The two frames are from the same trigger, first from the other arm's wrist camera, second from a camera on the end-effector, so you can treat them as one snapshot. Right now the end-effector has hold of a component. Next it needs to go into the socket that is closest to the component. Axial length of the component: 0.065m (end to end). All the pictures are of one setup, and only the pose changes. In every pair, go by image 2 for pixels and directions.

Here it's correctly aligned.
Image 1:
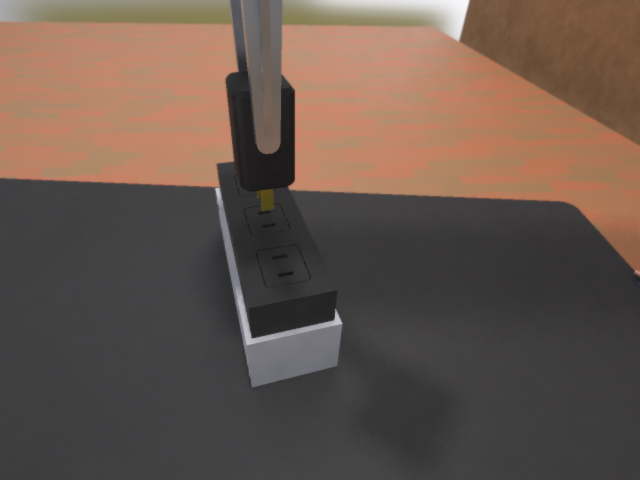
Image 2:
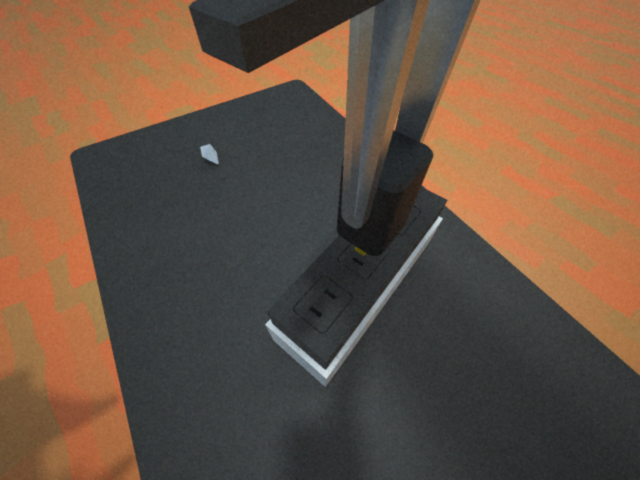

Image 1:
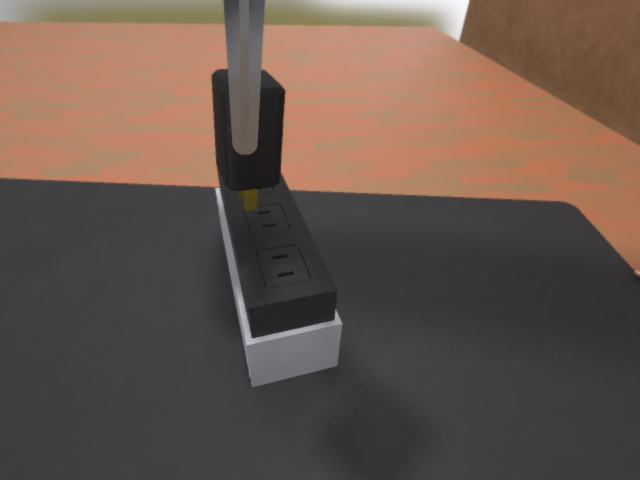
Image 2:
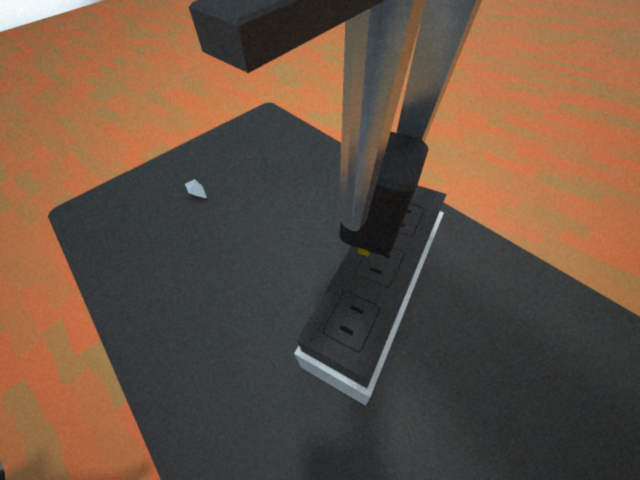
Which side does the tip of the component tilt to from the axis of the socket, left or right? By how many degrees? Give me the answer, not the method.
Left, 4.0°

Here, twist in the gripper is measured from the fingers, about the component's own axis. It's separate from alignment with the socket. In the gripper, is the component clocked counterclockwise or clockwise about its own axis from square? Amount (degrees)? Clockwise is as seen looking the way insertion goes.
Counterclockwise, 16.6°

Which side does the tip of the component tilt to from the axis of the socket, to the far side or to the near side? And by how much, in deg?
Far side, 1.4°

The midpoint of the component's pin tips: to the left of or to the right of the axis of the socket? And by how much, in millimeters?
Left, 9.3 mm

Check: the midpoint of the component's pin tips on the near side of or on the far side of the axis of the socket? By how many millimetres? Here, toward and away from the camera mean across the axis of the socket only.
Far side, 2.6 mm
